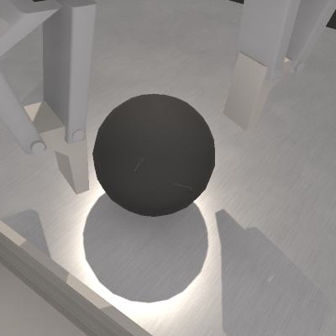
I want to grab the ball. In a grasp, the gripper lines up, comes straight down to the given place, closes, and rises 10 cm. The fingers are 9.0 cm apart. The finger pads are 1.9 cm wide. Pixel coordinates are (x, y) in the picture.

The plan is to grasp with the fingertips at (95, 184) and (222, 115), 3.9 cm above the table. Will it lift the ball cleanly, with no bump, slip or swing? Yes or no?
Yes
